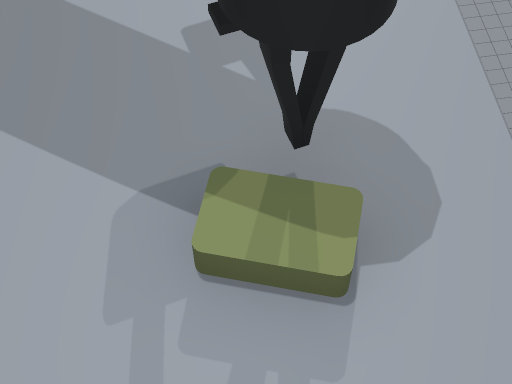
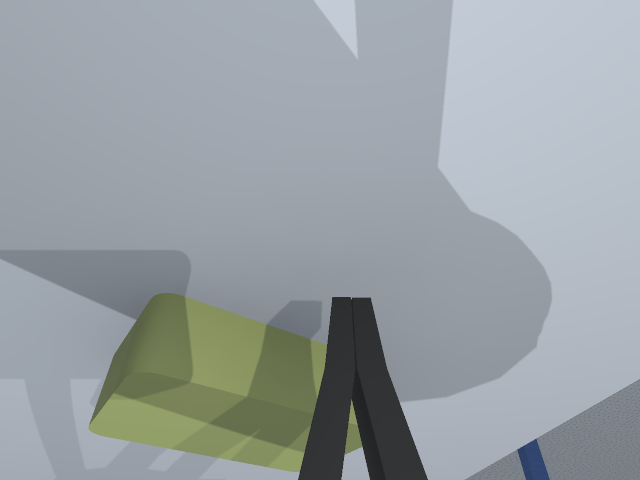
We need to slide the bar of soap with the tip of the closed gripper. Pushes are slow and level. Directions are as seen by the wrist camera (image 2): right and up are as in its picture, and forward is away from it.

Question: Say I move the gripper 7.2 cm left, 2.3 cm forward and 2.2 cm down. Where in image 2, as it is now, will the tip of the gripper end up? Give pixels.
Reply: (110, 373)

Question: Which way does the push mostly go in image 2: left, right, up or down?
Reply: left

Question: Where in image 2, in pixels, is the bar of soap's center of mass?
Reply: (242, 396)

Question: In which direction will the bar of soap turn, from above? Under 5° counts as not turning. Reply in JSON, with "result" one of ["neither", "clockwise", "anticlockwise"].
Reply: {"result": "anticlockwise"}

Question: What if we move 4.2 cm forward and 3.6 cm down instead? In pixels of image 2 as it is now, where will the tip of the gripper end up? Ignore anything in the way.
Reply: (341, 395)

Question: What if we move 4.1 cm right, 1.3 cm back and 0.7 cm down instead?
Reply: (535, 356)
